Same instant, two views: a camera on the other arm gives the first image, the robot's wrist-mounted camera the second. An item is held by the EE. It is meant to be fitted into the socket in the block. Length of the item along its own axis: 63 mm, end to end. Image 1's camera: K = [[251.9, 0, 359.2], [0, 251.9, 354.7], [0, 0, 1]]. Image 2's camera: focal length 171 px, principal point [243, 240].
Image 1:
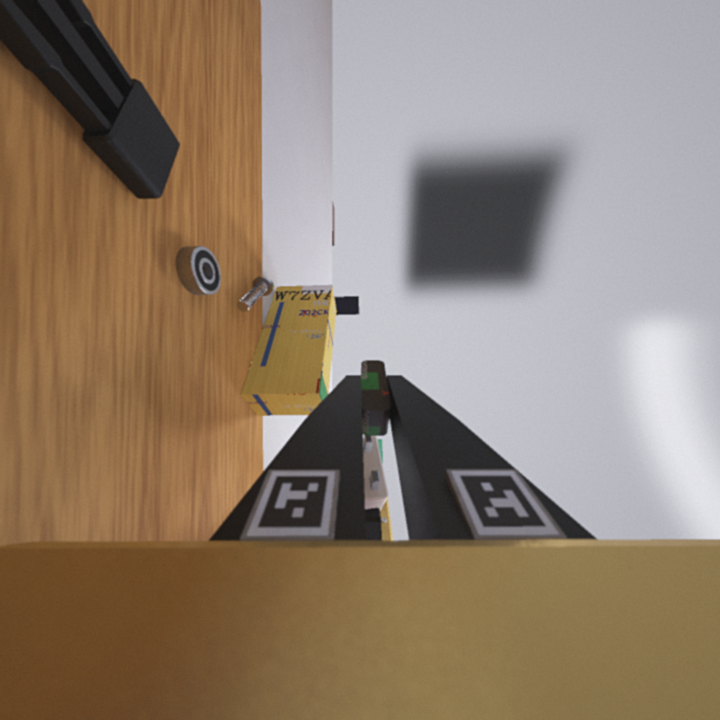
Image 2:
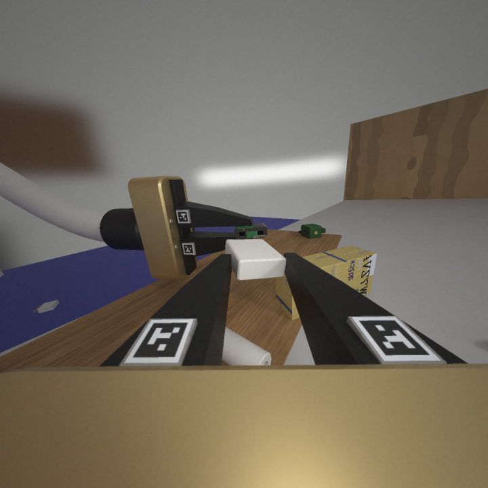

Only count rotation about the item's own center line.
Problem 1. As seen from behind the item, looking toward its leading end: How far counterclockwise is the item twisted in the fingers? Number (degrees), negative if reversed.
-7
